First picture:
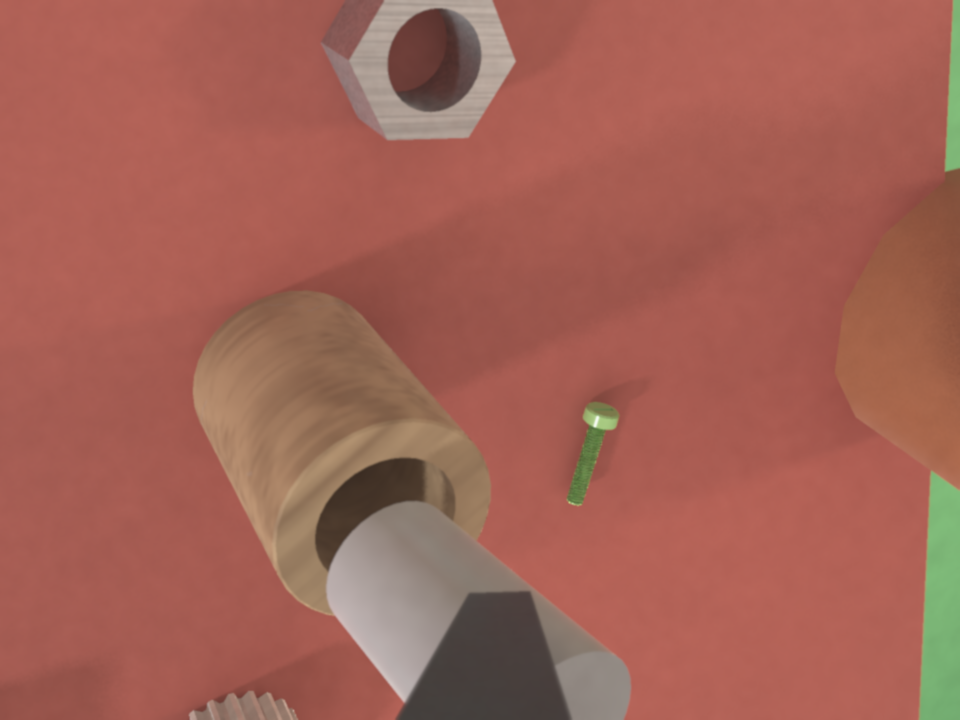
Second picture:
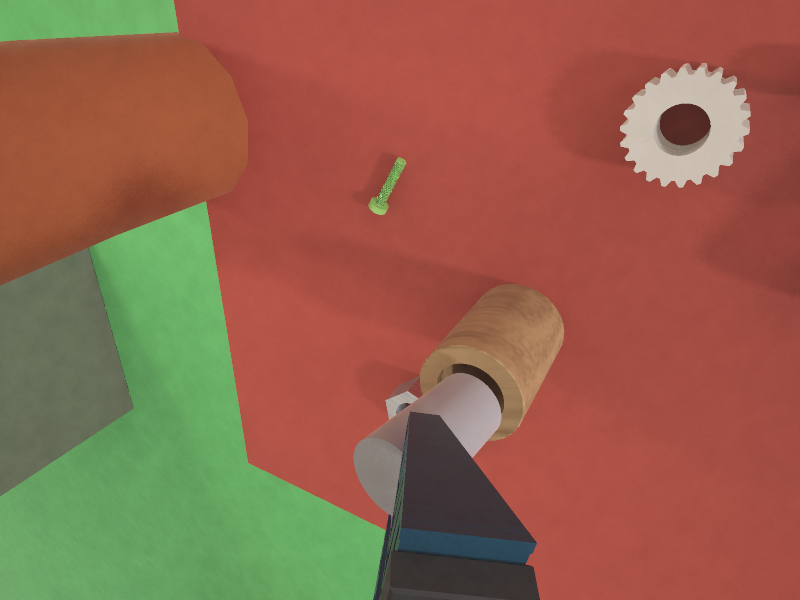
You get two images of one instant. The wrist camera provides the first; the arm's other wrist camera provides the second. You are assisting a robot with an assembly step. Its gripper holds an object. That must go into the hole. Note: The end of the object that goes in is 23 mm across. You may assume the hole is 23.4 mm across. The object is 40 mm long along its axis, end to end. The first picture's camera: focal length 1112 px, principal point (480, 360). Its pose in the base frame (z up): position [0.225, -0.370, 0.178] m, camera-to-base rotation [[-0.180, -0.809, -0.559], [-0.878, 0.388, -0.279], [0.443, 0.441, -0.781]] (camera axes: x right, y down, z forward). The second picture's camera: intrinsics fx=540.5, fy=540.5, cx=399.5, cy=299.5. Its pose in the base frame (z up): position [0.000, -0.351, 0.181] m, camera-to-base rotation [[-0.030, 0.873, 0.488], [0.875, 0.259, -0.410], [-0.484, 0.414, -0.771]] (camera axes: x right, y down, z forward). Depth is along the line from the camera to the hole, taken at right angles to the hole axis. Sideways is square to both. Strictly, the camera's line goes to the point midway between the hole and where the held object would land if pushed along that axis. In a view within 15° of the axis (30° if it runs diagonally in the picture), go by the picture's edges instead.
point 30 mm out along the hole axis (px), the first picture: (472, 647)
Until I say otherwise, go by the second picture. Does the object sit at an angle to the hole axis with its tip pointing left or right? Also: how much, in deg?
right, 8.9°
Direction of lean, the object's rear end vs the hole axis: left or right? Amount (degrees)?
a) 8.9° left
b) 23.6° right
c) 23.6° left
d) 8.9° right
a
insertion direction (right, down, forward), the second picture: [0.48, -0.41, 0.77]
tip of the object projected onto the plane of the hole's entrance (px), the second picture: (477, 393)
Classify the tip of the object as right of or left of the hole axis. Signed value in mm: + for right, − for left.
1.8
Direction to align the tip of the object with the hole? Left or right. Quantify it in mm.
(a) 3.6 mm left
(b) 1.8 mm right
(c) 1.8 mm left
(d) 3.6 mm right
c
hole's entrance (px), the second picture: (469, 395)
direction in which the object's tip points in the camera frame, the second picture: [0.61, -0.34, 0.71]
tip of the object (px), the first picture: (391, 565)
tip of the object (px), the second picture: (469, 405)
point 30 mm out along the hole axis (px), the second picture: (428, 454)
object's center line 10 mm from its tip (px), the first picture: (427, 602)
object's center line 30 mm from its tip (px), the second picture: (411, 458)
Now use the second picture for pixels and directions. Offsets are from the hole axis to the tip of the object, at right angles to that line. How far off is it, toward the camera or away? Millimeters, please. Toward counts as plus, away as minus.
+2.8 mm
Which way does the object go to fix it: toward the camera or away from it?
Away from the camera, 2.8 mm.
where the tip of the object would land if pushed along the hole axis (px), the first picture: (374, 539)
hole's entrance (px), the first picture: (387, 522)
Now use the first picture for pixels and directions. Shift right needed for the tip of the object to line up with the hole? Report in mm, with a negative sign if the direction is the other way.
3.1
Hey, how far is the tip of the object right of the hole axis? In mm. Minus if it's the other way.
-3.1
